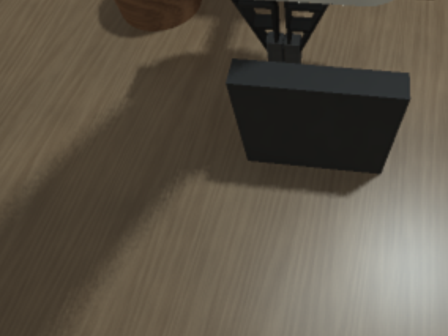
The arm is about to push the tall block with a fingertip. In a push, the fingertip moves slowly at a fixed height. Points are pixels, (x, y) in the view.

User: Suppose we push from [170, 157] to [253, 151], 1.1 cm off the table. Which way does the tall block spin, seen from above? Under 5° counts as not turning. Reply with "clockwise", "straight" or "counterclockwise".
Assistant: straight
